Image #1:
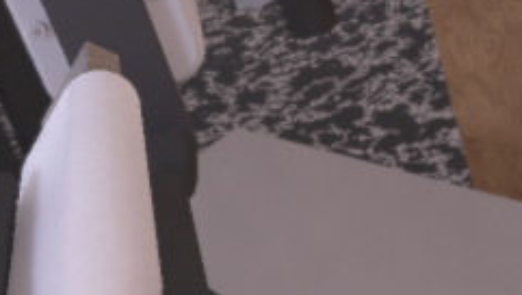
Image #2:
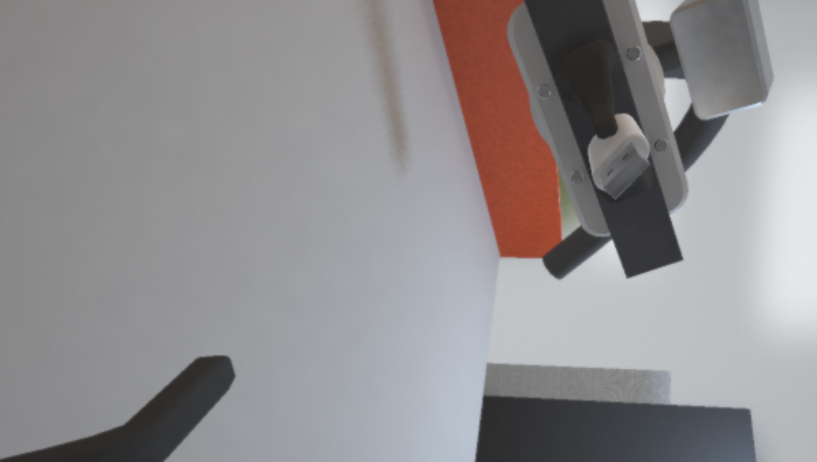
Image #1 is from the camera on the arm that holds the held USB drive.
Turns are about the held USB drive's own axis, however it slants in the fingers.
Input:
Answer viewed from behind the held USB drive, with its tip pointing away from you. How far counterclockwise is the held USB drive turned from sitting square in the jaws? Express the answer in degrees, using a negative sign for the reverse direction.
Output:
-27
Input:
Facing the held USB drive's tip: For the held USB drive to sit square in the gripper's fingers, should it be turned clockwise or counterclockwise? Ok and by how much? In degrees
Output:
clockwise, 27°
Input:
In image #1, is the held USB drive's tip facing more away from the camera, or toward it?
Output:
away
